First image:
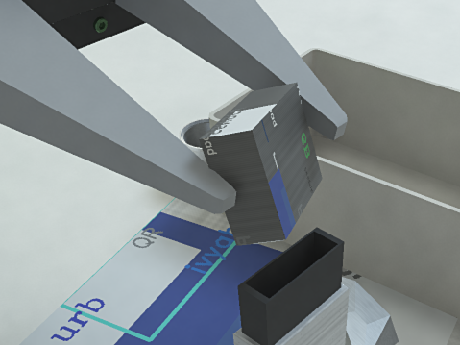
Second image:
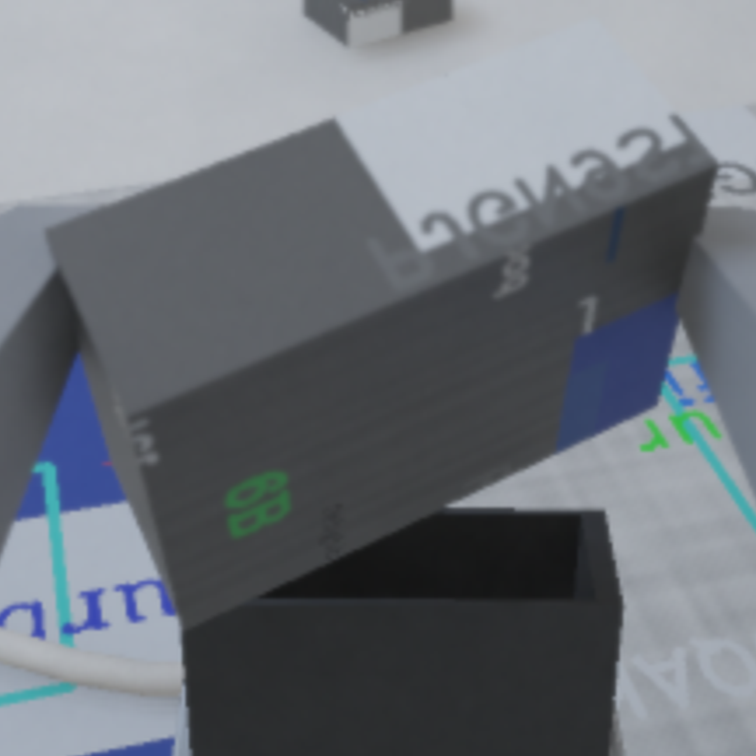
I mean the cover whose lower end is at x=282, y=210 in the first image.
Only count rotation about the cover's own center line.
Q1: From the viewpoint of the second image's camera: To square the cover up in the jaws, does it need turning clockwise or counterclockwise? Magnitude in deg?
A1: clockwise, 27°
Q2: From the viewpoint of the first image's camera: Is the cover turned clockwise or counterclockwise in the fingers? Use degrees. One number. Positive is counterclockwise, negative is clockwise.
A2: 27
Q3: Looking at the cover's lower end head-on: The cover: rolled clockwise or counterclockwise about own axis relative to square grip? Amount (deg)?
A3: clockwise, 27°
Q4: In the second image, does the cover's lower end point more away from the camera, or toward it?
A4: away
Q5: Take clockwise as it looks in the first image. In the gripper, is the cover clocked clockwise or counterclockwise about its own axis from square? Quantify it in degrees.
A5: counterclockwise, 27°
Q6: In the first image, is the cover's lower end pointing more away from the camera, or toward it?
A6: away
